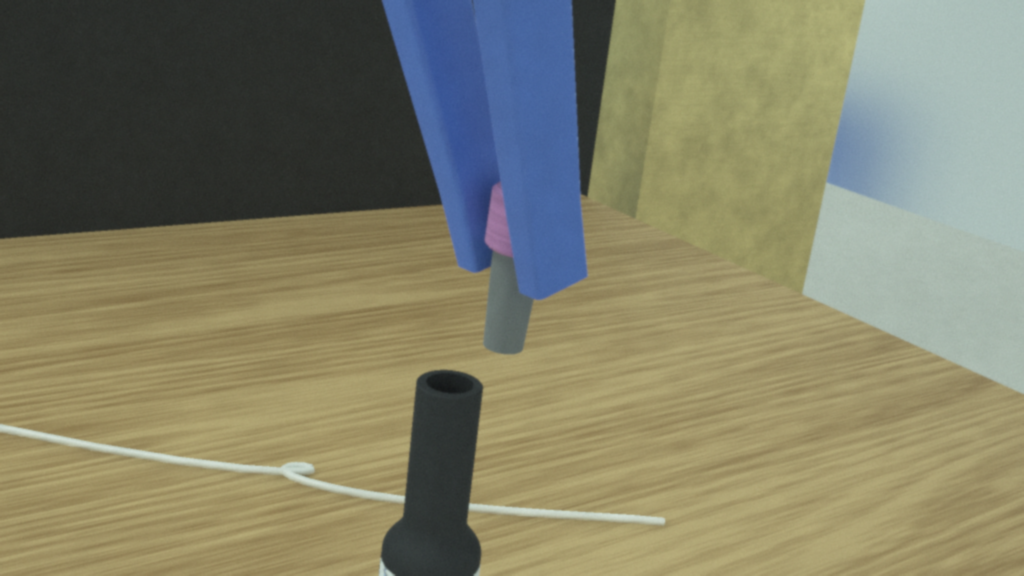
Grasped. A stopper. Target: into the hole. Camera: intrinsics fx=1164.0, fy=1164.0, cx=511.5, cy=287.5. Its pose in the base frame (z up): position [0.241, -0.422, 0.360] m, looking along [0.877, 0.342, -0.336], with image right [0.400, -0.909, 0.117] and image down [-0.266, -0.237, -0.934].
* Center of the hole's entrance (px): [449, 383]
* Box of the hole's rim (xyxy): [426, 373, 473, 393]
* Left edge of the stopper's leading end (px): [483, 343]
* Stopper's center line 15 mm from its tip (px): [510, 296]
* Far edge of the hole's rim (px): [451, 373]
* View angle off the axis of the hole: 65 degrees
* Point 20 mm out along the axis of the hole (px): [456, 320]
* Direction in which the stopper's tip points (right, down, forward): [-0.15, 0.93, 0.35]
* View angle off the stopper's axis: 67 degrees
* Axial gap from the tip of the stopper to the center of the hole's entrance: 18.1 mm
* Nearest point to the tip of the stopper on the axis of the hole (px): [456, 325]
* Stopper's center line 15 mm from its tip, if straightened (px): [509, 295]
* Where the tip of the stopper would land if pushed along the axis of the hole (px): [495, 404]

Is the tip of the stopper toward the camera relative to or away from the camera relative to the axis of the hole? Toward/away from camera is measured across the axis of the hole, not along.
Toward

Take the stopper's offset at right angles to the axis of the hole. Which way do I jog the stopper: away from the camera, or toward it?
away

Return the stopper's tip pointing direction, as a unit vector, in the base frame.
[0.00, 0.03, -1.00]

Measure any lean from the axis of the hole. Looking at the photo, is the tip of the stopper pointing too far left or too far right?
It's pointing too far left.

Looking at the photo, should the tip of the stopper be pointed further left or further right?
It should be pointed further right.

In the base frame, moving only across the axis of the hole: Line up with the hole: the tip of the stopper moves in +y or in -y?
+y

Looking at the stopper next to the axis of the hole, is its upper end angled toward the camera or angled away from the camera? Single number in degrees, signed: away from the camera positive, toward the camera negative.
-1

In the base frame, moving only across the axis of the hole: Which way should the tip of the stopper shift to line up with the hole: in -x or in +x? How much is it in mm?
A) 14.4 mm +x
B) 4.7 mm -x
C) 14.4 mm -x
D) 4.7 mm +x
D

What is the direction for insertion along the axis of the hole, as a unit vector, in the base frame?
[0.00, 0.00, -1.00]
